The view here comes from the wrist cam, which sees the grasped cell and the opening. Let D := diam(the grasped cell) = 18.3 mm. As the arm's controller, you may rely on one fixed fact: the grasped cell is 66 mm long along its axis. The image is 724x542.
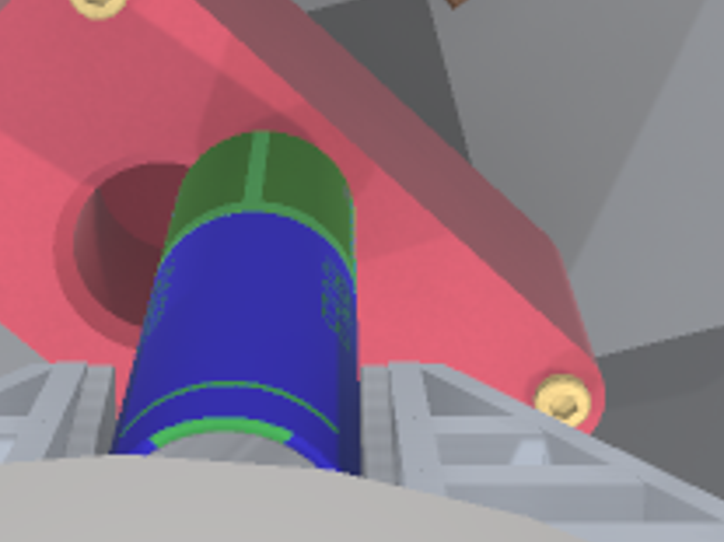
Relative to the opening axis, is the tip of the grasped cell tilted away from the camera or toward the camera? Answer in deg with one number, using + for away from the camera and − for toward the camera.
2
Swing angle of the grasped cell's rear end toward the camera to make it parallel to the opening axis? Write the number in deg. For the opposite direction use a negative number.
-2
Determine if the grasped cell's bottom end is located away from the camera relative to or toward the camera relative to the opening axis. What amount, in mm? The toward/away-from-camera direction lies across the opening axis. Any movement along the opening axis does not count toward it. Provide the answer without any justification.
7.2 mm toward
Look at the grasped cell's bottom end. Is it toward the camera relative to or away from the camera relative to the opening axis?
Toward
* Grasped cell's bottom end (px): (265, 215)
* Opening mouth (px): (163, 254)
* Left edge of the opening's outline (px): (71, 241)
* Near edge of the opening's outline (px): (174, 169)
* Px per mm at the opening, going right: 9.6
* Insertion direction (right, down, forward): [0.00, -0.34, 0.94]
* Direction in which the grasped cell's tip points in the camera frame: [0.01, -0.30, 0.95]
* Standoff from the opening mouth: 2.9 mm
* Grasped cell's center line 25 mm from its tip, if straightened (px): (257, 319)
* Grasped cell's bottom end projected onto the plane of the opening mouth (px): (266, 205)
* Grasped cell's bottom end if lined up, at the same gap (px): (160, 265)
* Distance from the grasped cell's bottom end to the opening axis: 12.2 mm
